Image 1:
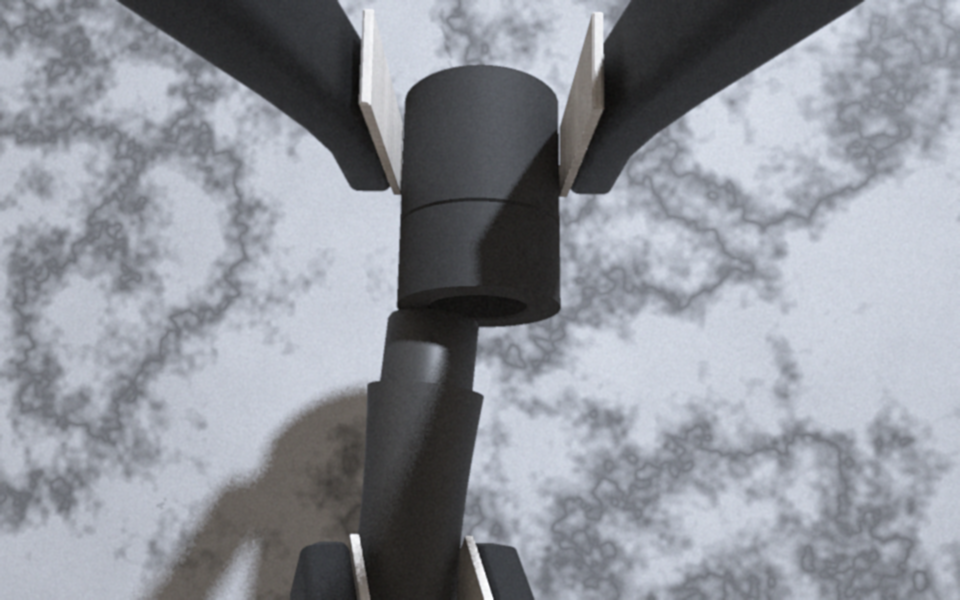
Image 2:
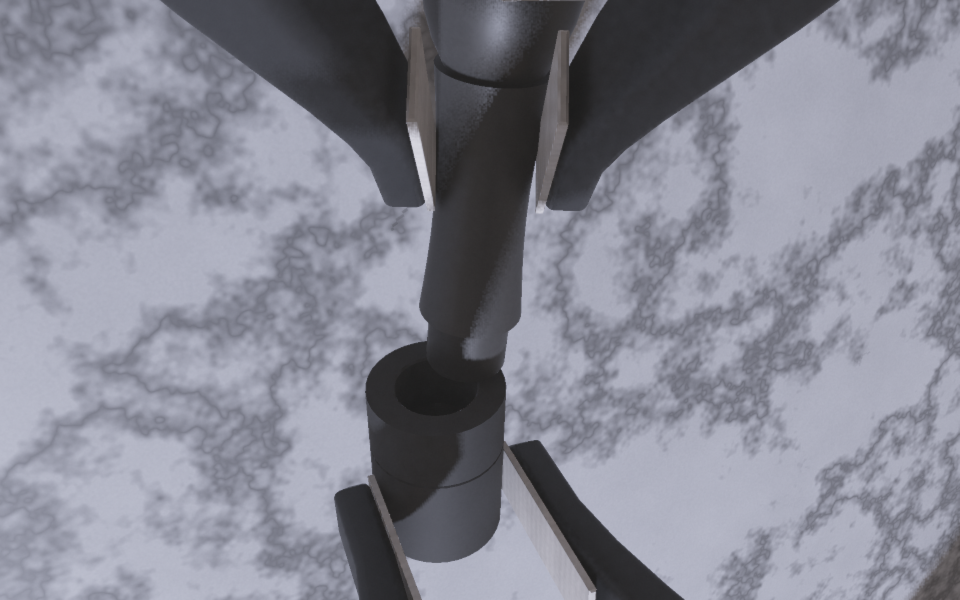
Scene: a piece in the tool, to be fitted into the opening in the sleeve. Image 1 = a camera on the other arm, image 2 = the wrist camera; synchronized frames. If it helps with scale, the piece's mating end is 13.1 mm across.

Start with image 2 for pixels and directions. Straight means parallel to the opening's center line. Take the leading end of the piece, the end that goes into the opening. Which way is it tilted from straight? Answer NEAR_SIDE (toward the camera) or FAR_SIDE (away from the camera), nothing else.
NEAR_SIDE
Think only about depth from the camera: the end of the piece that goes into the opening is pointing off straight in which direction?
Toward the camera
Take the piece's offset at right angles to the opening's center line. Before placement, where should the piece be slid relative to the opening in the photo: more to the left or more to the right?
It should be slid more to the left.
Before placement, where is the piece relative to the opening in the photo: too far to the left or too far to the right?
It's too far to the right.
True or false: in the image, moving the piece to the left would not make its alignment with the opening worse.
True
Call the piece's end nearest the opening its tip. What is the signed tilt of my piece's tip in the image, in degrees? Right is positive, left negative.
-4°
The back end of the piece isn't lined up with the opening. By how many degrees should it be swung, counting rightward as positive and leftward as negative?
-4°
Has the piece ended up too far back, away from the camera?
Yes
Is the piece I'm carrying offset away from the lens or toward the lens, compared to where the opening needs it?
It's offset away from the lens.
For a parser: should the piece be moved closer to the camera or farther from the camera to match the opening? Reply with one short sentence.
It should be moved closer to the camera.
